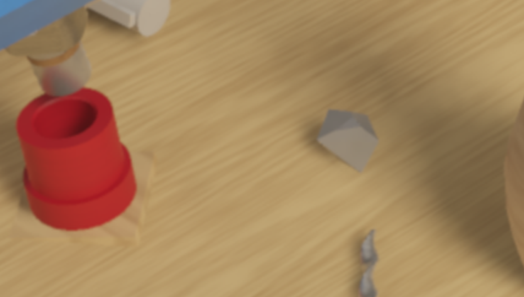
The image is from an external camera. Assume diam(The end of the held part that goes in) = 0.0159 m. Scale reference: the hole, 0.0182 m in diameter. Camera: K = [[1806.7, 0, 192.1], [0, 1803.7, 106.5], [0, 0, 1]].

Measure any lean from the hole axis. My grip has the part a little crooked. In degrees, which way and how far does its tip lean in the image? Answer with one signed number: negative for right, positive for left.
-7°
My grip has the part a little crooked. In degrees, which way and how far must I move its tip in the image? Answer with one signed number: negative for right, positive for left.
7°
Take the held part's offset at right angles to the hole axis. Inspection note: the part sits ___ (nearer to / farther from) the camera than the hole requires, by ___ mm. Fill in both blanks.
Farther from, 7 mm
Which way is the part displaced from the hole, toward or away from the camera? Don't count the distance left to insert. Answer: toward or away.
away
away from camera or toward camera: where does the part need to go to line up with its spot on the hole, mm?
toward camera, 7 mm
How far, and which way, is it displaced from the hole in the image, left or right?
3 mm right
